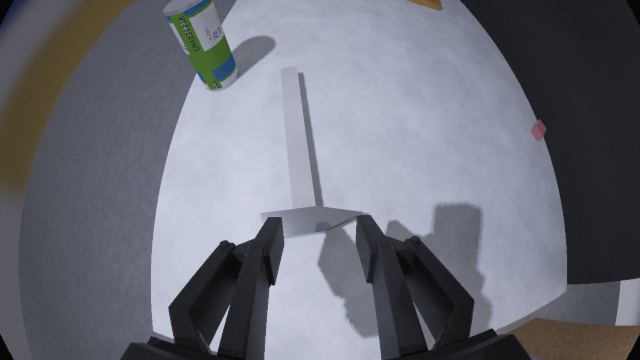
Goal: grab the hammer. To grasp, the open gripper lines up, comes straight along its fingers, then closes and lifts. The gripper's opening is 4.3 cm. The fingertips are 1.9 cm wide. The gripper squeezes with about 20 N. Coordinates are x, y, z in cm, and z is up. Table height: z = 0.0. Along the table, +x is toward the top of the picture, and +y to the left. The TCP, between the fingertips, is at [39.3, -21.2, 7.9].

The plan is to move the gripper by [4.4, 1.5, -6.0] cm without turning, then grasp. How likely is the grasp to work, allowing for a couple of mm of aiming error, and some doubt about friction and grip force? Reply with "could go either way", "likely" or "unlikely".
could go either way

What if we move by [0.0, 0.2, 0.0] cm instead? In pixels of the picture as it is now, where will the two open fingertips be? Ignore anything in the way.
[279, 231] and [351, 229]

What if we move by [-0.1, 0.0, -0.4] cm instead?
[284, 233] and [354, 232]

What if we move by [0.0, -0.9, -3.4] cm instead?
[303, 235] and [361, 233]

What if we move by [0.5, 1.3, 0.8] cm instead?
[259, 219] and [334, 219]

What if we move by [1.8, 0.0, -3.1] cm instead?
[290, 211] and [348, 209]

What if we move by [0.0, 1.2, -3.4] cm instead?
[275, 235] and [332, 234]

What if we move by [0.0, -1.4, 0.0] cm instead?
[306, 231] and [378, 228]

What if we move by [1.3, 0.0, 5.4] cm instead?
[261, 182] and [376, 180]
